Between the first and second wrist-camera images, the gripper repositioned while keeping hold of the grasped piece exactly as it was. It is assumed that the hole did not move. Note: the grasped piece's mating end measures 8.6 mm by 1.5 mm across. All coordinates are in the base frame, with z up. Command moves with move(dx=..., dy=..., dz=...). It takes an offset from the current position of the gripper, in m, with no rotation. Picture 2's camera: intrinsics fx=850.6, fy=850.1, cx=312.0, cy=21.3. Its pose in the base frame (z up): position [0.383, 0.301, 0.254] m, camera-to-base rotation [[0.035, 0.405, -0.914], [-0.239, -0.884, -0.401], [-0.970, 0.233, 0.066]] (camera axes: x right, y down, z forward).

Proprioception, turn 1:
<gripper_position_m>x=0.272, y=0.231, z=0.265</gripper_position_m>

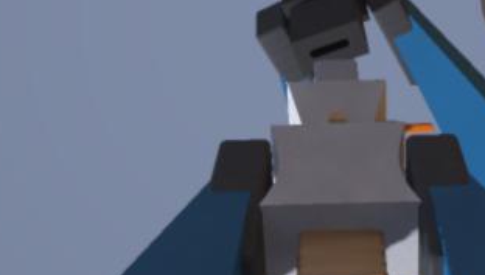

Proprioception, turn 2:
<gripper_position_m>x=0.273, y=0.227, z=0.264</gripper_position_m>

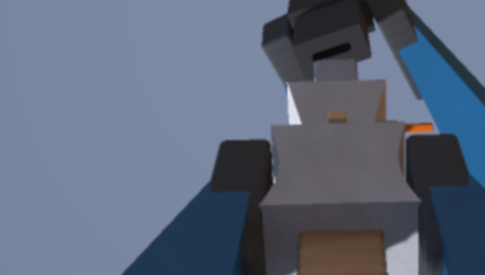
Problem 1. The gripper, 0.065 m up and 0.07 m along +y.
move(dx=0.000, dy=0.070, dz=0.065)

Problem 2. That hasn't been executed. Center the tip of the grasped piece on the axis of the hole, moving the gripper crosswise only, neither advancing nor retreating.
move(dx=0.000, dy=-0.001, dz=0.001)

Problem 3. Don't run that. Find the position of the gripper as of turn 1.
x=0.272, y=0.231, z=0.265
